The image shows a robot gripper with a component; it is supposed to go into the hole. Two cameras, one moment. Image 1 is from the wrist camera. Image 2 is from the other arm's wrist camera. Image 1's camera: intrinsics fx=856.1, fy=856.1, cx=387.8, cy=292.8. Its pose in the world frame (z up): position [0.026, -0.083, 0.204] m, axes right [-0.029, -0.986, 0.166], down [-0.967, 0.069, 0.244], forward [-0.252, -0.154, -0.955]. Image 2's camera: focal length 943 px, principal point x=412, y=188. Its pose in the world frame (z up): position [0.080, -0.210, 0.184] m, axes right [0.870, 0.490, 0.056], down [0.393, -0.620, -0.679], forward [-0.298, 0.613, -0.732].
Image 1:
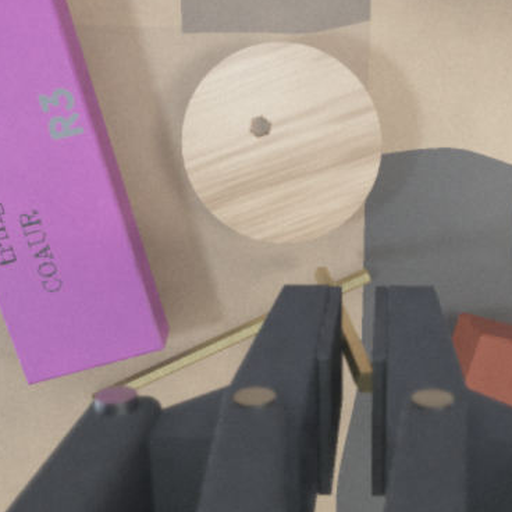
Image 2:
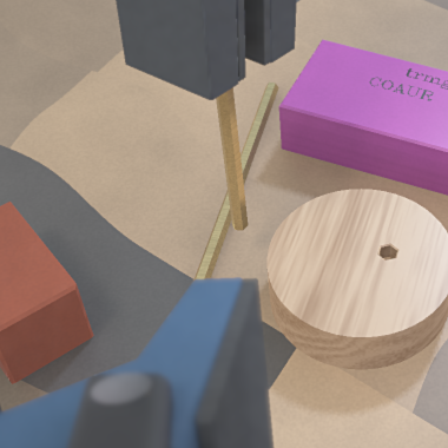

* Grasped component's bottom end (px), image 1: x=321, y=273
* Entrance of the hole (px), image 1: x=260, y=127
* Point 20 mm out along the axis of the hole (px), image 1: x=262, y=133
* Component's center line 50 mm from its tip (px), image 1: x=348, y=338
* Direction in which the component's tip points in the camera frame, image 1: [-0.17, -0.24, 0.96]
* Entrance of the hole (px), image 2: x=388, y=251
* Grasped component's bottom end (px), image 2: x=240, y=225
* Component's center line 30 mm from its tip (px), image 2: x=229, y=133
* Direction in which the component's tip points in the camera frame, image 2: [-0.06, 0.68, 0.73]
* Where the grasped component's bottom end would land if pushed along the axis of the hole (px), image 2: x=240, y=226
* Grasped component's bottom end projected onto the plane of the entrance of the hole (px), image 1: x=321, y=273

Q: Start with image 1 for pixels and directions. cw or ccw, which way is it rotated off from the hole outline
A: cw

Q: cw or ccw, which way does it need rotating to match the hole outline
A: ccw

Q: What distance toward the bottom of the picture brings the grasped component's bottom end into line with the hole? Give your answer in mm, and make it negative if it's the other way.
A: -33.1

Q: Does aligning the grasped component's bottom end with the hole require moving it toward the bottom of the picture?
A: No

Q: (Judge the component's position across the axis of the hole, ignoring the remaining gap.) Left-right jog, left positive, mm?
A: 12.7 mm

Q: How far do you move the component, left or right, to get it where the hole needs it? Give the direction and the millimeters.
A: 12.7 mm left

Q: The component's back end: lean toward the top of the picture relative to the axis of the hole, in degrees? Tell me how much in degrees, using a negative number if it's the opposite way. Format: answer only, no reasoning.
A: 0

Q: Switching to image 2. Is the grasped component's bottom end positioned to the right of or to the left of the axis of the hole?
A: Left

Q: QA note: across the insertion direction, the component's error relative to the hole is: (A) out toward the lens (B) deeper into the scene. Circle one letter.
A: B

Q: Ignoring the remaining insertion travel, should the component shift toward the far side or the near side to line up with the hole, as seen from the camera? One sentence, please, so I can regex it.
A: It should shift toward the near side.
